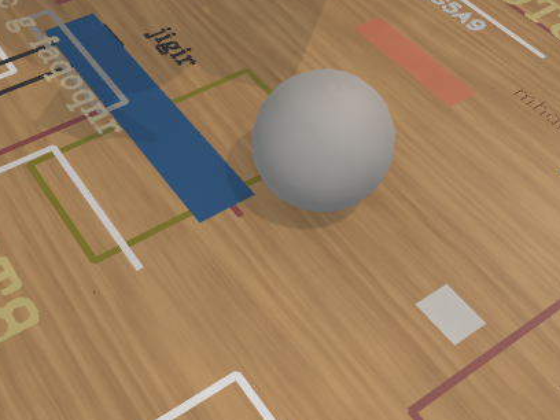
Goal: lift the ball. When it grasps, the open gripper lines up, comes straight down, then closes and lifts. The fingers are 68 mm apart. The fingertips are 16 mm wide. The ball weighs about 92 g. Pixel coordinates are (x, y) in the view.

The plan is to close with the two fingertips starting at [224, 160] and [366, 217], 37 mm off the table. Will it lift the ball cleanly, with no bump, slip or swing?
No.
